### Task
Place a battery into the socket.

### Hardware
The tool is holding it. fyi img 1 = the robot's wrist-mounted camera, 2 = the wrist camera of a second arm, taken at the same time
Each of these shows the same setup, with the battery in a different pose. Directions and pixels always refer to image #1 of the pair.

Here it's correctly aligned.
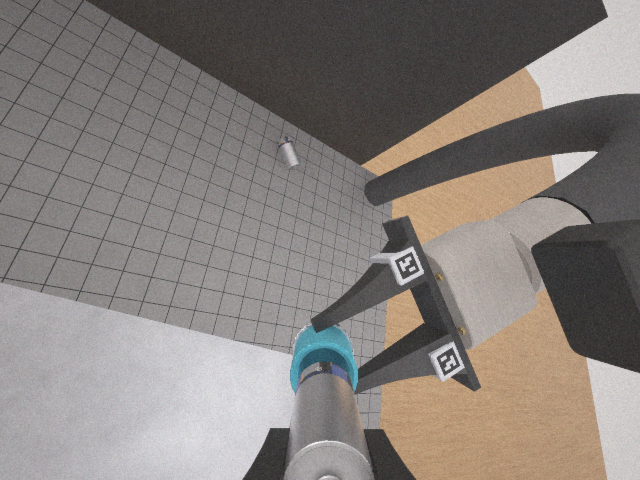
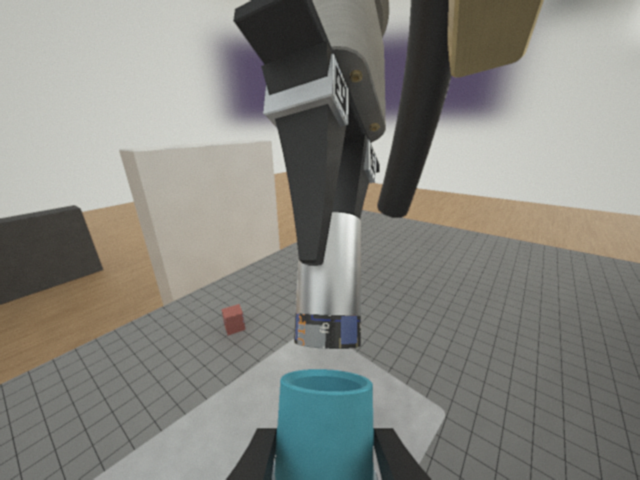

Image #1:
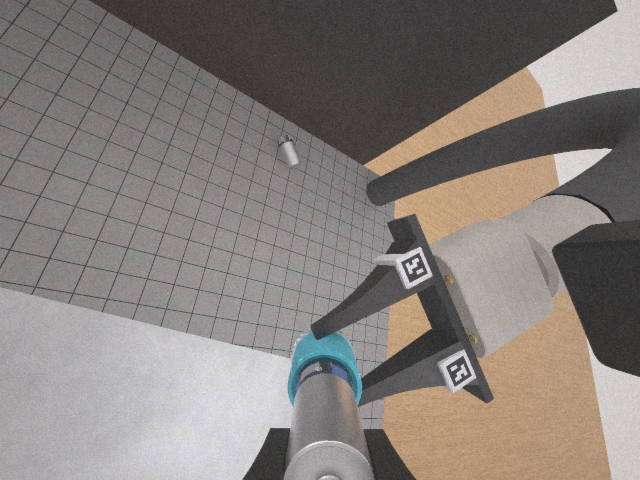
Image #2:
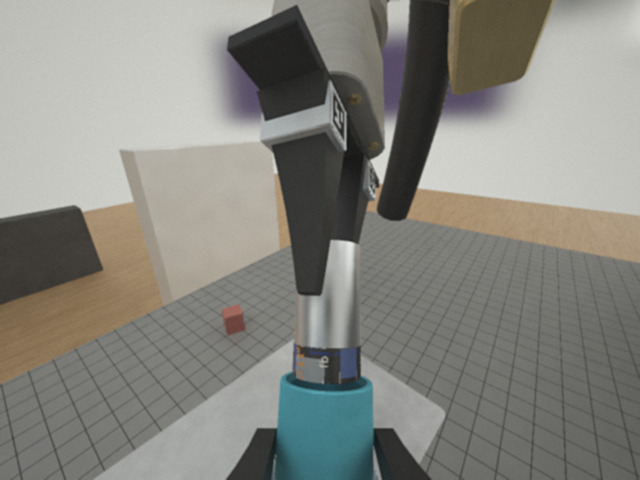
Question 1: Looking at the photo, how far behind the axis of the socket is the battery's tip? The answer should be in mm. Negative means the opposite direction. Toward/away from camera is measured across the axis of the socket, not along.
0.0

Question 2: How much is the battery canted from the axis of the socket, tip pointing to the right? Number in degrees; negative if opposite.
0

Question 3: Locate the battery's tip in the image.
(324, 389)

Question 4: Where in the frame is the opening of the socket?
(324, 387)

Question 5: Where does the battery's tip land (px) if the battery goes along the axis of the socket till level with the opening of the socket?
(324, 387)

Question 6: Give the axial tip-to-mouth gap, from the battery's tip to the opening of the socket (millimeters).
1.4

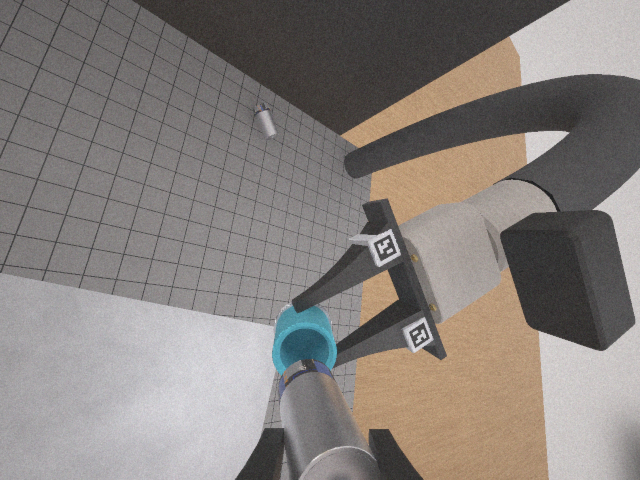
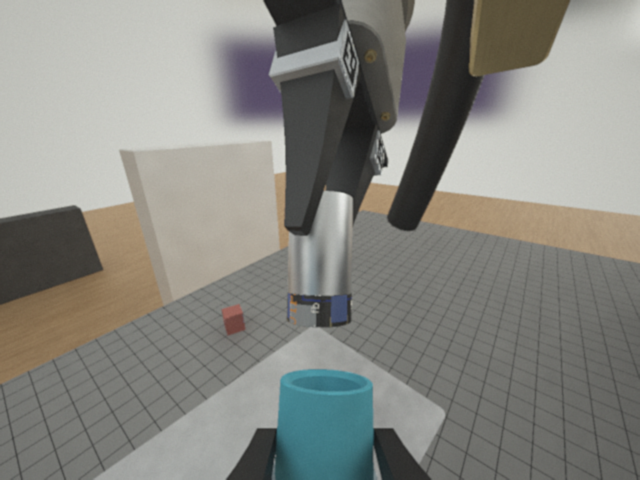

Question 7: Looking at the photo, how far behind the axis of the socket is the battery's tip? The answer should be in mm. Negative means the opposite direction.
+3.8

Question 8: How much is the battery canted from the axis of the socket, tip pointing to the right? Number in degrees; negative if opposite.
-9

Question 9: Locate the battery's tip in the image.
(306, 386)

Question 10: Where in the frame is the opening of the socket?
(304, 354)

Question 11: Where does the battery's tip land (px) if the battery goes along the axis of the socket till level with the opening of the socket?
(304, 360)

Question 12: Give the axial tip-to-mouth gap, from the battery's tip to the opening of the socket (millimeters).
21.1
